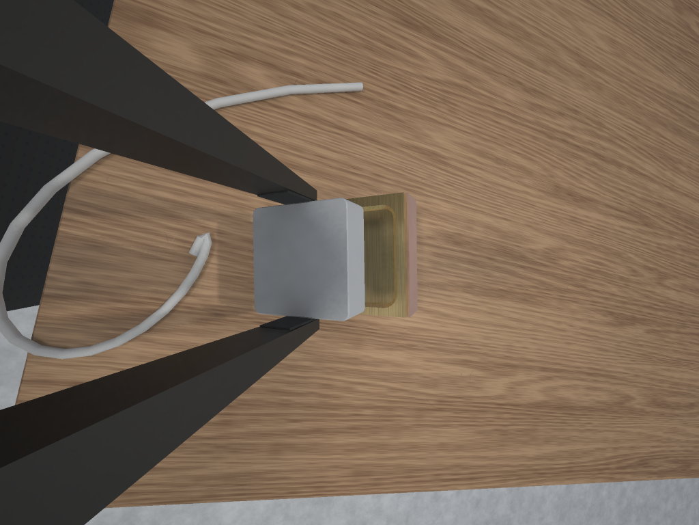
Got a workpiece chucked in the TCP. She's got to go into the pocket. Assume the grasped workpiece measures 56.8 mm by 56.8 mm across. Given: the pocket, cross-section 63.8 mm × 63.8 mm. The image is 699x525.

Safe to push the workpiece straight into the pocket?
Yes. It's lined up and straight, so guide it straight in.
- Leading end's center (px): (317,259)
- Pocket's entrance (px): (348,257)
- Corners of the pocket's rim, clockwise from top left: (309,215), (392,206), (393,305), (310,300)
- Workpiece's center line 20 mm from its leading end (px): (296,260)
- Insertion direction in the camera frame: [0.42, -0.02, 0.91]
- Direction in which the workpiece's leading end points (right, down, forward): [0.42, -0.02, 0.91]
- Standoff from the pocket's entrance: 40.1 mm
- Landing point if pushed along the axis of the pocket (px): (347,259)
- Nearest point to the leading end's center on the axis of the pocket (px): (318,257)
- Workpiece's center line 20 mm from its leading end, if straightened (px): (296,260)
